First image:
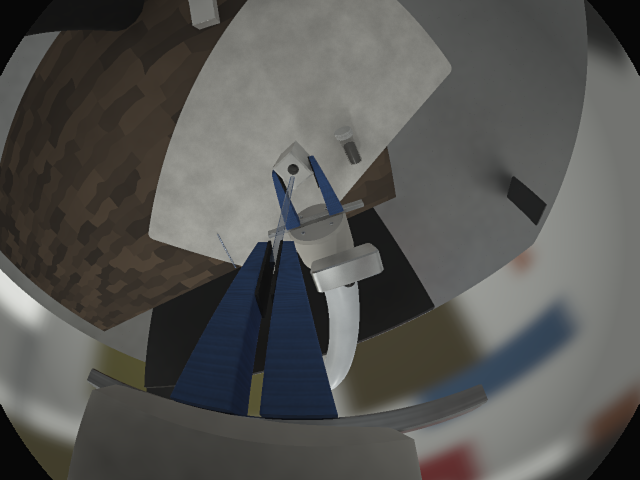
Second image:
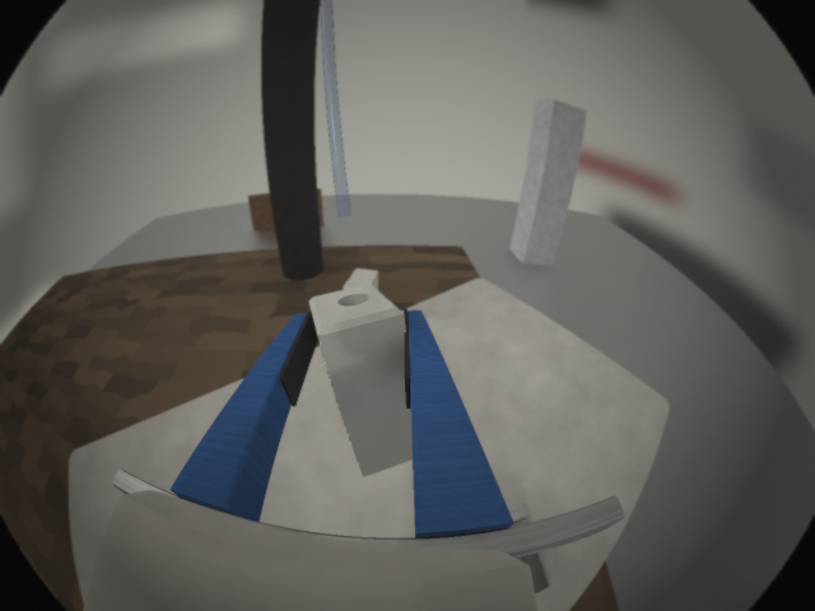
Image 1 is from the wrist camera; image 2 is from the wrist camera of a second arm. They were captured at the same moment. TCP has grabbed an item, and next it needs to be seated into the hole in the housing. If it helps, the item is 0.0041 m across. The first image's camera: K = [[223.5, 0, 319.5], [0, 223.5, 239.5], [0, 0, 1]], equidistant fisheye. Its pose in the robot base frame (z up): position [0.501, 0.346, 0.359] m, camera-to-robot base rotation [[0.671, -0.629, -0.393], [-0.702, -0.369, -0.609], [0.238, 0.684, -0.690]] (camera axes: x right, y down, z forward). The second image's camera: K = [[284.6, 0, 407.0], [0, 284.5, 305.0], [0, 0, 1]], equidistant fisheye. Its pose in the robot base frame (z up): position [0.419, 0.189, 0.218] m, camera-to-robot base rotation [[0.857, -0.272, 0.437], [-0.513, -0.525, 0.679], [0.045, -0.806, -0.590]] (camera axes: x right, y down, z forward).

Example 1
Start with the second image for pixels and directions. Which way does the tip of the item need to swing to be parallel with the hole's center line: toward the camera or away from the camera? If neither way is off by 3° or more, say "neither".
neither
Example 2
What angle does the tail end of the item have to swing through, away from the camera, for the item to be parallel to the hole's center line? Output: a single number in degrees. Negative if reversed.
0.0
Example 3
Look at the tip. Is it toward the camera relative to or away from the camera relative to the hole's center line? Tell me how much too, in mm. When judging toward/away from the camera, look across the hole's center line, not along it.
Toward, 0.4 mm
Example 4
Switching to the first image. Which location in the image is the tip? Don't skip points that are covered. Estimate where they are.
[292, 177]
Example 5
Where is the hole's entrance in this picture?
[293, 169]
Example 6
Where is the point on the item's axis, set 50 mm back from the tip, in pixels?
[286, 201]
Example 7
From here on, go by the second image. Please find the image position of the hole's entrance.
[353, 299]
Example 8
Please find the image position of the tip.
[344, 216]
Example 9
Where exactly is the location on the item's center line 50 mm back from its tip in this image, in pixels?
[329, 68]
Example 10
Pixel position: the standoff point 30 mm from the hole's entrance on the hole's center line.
[339, 209]
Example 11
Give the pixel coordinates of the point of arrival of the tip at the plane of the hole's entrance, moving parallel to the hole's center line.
[357, 299]
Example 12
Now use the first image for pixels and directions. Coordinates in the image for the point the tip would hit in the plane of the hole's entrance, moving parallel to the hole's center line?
[294, 169]
